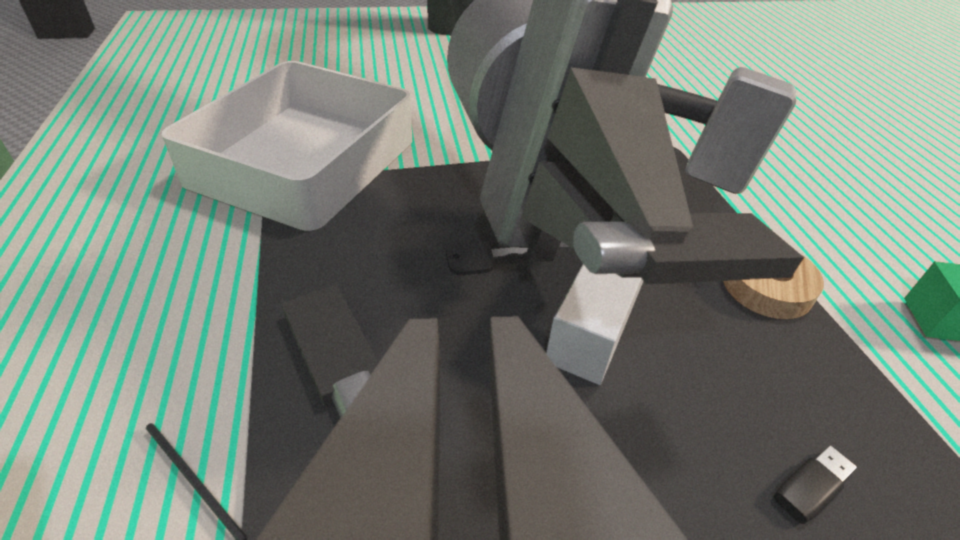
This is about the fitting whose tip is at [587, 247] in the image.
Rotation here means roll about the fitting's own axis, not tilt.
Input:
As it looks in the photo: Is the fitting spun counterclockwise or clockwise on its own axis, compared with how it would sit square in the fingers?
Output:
counterclockwise
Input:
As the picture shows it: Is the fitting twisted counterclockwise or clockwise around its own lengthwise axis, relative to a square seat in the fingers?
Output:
counterclockwise
